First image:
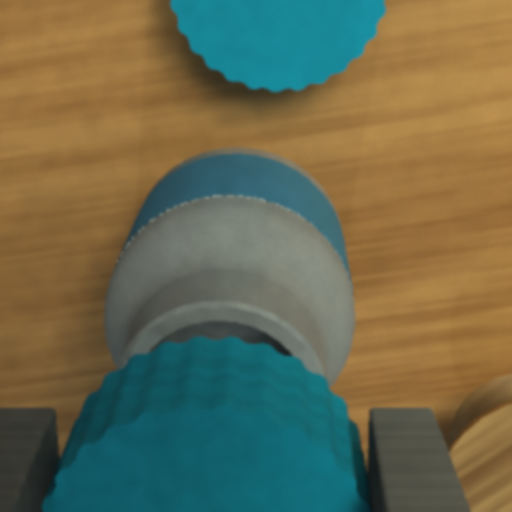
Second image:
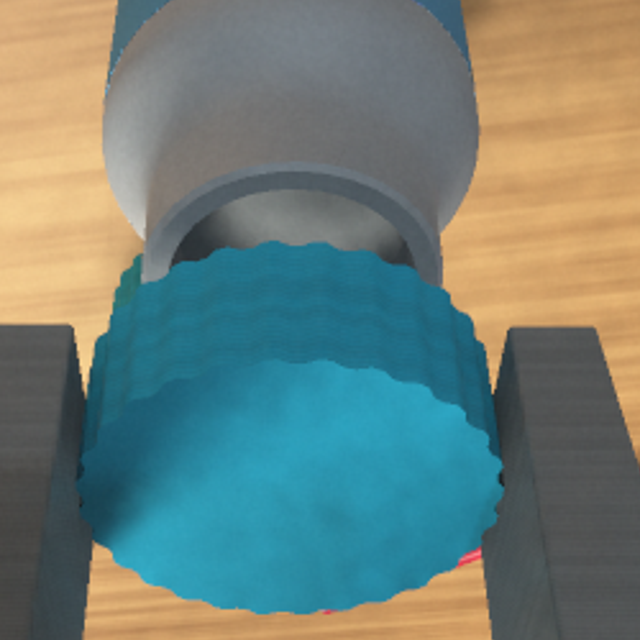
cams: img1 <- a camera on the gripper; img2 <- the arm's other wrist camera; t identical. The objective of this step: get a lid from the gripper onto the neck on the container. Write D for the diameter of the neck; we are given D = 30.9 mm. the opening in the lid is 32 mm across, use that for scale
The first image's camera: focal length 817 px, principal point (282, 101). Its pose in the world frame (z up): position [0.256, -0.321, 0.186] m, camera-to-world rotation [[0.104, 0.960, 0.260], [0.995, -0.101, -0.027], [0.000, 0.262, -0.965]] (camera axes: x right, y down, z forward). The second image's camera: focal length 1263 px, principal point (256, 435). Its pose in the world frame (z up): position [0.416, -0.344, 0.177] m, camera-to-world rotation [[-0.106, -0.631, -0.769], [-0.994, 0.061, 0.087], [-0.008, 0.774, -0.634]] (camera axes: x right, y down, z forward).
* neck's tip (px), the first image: (220, 399)
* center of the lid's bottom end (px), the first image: (216, 467)
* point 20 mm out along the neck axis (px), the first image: (208, 502)
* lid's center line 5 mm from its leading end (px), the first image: (213, 496)
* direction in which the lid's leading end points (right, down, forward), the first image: [0.00, -0.26, 0.97]
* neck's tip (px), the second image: (292, 286)
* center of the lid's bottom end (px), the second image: (288, 389)
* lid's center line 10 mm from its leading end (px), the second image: (289, 472)
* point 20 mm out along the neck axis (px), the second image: (294, 438)
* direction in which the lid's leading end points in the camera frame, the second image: [0.01, -0.77, 0.63]
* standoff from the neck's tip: 14.1 mm
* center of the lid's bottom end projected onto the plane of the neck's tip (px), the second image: (286, 286)
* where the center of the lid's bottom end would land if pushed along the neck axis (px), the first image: (223, 399)
